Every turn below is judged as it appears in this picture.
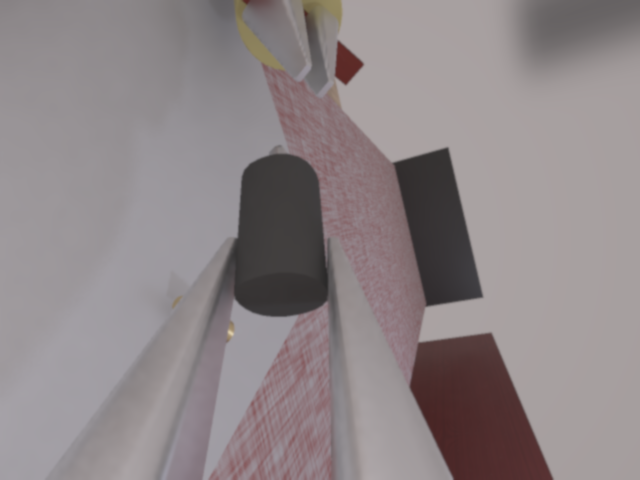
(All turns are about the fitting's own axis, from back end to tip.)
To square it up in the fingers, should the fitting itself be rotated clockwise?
Yes
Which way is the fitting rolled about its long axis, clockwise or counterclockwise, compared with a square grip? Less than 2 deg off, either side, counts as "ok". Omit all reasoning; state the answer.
Counterclockwise
